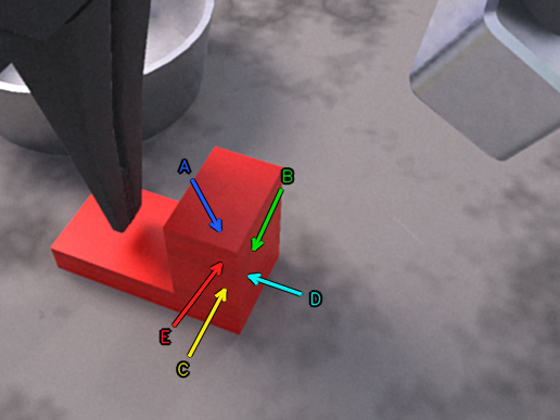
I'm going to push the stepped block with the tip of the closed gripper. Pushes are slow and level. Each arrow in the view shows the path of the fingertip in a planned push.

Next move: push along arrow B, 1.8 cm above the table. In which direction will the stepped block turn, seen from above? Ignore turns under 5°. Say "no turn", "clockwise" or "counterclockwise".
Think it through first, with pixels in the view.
The push goes from (281, 190) to (254, 248).
In the view, it goes mostly down.
The center of mass is at (195, 242).
The push's line passes right of the center of mass.
Pushing down, right of the center of mass, turns it clockwise.
Answer: clockwise
